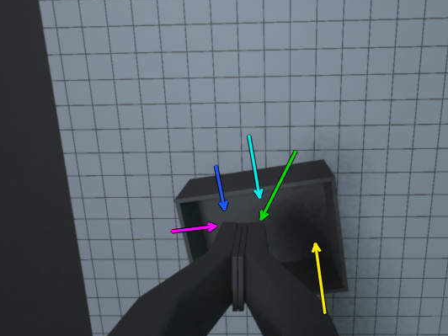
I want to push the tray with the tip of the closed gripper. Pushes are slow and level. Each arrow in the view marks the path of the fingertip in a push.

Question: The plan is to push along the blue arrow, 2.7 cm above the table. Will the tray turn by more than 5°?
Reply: Yes.
